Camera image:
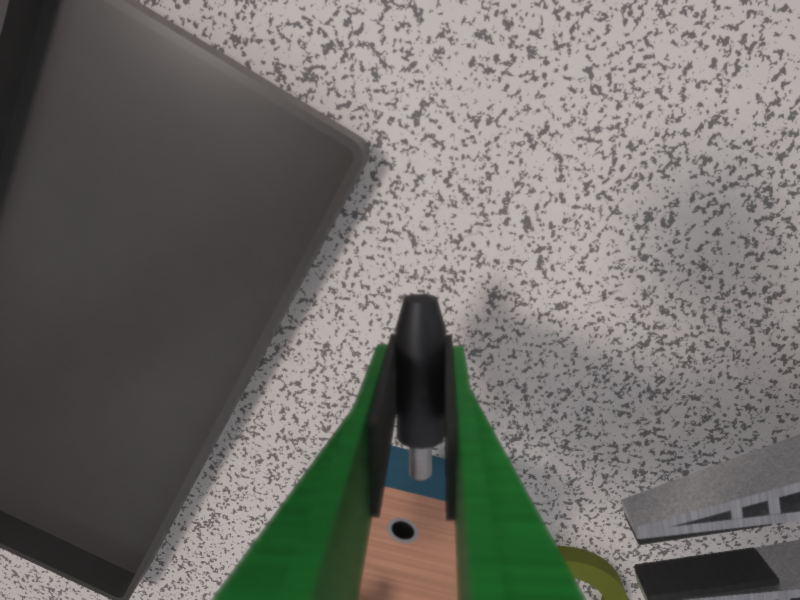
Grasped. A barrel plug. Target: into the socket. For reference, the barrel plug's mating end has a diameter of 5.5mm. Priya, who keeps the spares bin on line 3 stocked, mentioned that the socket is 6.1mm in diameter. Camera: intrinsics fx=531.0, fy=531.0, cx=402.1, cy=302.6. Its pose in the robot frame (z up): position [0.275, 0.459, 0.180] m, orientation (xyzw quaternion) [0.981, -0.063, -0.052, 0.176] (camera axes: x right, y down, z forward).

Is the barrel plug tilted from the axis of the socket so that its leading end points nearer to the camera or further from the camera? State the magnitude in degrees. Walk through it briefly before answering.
If it were straight, the barrel plug would be seen about 52° from end-on
It's seen about 55° from end-on
Its tail end leans 55 - 52 = 3° further from the camera, so its leading end points nearer to the camera
Final answer: 3 deg nearer

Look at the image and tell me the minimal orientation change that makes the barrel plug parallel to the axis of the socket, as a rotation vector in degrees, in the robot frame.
[4, -2, -14]

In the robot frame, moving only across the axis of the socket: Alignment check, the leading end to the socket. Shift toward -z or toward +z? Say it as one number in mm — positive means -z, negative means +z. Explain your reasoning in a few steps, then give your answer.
Move to the right ≈ -0.2 mm, along [0.92, -0.36, 0.14]
Move further from the camera ≈ 1.3 mm, along [0.13, -0.05, -0.99]
z: -0.2 × 0.14 + 1.3 × -0.99 = -1.3 mm
Final answer: 1.3

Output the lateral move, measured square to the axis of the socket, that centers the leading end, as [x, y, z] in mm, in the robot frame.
[0.0, 0.0, -1.3]
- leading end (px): [420, 476]
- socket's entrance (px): [402, 530]
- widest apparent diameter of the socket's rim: 24 px
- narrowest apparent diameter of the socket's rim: 17 px
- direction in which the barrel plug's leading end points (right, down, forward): [0.01, 0.96, 0.28]
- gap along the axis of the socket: 18.8 mm
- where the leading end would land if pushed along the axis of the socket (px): [402, 534]
